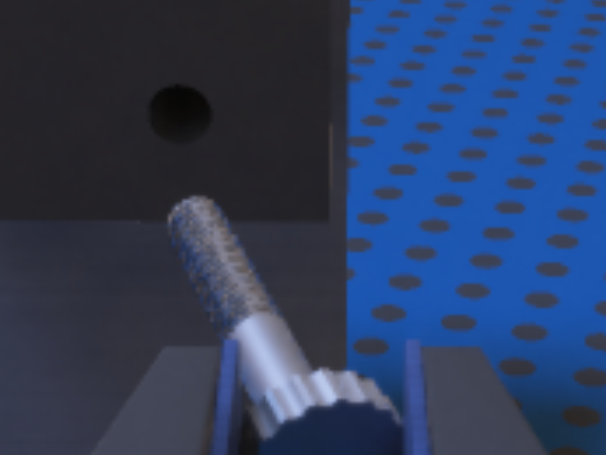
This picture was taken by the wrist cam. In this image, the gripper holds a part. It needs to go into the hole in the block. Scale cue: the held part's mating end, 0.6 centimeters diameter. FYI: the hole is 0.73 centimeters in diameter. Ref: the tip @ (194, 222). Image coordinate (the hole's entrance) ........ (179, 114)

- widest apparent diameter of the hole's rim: 64 px
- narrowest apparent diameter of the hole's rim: 59 px
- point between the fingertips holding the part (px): (322, 409)
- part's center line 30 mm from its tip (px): (286, 392)
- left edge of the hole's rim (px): (148, 108)
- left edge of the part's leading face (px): (166, 221)
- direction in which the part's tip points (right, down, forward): [-0.33, -0.54, 0.77]
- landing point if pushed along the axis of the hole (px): (213, 118)
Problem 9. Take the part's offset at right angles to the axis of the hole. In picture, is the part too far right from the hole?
Yes
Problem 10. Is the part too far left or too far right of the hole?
right
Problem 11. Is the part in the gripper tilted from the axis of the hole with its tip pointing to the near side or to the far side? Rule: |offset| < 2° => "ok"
ok
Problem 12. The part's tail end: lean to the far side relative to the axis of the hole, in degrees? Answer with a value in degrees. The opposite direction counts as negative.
1
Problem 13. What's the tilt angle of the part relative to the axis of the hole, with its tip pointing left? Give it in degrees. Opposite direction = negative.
20
